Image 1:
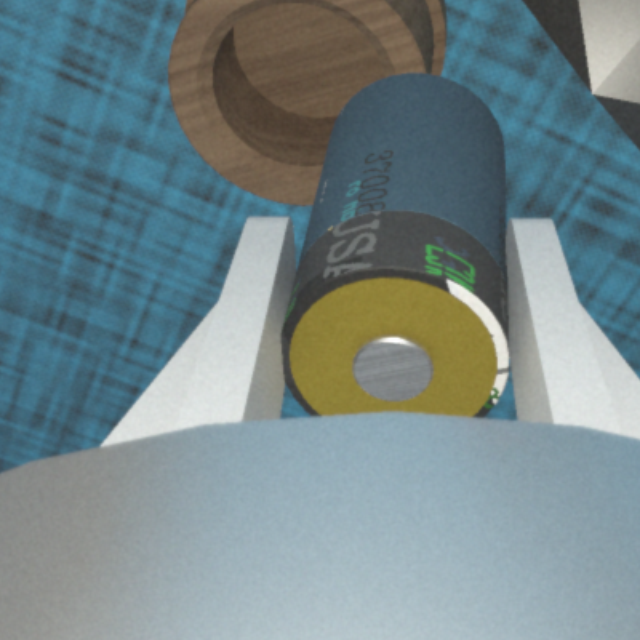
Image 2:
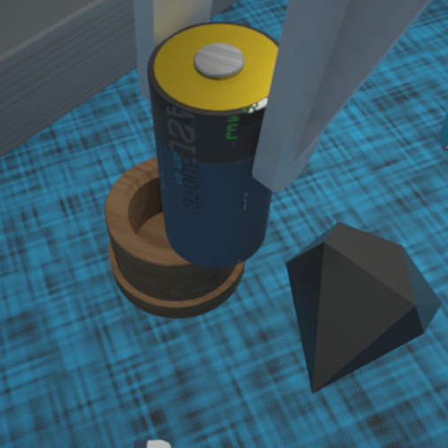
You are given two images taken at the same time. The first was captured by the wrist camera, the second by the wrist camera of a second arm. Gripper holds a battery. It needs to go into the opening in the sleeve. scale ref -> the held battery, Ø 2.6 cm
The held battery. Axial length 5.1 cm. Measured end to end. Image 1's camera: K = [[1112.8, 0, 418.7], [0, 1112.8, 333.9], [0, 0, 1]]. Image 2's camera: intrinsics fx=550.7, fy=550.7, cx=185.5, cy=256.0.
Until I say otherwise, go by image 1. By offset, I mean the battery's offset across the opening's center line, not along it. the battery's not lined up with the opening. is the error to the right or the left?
to the right
